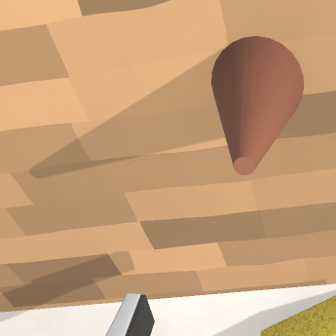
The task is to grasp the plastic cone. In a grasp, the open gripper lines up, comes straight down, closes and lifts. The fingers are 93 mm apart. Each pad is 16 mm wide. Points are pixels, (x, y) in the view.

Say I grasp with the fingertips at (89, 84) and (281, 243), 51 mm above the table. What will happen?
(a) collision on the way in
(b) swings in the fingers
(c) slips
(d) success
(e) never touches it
e
